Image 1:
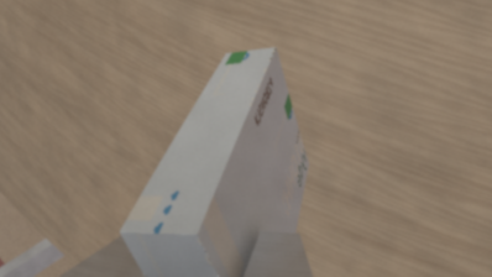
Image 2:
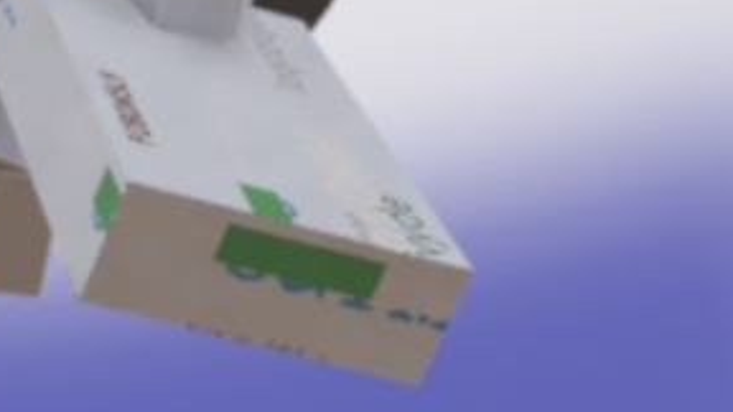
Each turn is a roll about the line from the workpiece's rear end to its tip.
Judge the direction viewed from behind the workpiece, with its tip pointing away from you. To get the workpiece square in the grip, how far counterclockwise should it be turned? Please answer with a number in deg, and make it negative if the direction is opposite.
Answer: -10
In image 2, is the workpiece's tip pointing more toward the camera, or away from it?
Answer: Toward
